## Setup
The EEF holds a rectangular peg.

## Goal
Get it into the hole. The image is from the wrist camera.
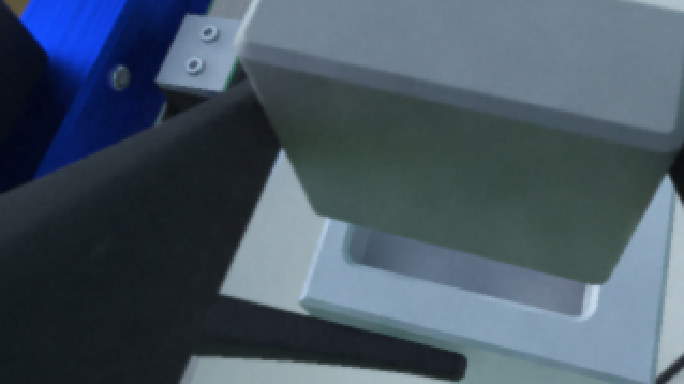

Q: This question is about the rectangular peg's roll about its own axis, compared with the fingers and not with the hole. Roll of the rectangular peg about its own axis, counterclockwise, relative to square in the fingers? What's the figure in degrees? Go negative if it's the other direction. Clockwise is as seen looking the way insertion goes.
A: -15
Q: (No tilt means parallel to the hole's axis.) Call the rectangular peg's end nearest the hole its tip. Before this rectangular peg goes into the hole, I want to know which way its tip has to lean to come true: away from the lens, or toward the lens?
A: Away from the lens
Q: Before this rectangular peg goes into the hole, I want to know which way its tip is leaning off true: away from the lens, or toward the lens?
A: Toward the lens
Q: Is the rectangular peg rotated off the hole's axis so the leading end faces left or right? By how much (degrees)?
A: left, 1 degree
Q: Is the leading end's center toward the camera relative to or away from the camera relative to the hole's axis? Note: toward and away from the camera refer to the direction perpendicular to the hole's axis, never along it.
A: toward
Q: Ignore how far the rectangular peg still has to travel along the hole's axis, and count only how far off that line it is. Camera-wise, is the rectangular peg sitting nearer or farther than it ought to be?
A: nearer
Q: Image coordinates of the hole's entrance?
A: (473, 243)
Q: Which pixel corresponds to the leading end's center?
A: (466, 201)
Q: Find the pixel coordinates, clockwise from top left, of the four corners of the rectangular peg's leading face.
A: (347, 130), (613, 193), (599, 280), (318, 209)
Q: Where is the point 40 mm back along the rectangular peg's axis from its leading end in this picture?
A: (465, 44)
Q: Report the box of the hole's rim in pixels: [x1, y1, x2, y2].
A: [343, 174, 602, 318]
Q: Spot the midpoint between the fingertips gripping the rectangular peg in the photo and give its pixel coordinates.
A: (465, 101)
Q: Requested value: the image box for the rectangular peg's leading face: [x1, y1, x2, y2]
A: [318, 130, 613, 280]
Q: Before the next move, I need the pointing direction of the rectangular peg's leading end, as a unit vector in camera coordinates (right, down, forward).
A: [0.03, 0.52, 0.86]
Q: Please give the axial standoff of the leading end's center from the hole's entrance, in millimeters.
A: 29 mm
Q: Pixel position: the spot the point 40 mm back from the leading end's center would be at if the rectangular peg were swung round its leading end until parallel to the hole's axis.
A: (459, 60)
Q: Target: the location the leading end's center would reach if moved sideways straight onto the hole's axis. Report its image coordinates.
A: (471, 185)
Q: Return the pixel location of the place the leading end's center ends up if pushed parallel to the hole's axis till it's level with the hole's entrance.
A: (469, 256)
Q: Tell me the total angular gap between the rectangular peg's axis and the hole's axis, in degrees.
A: 3 degrees
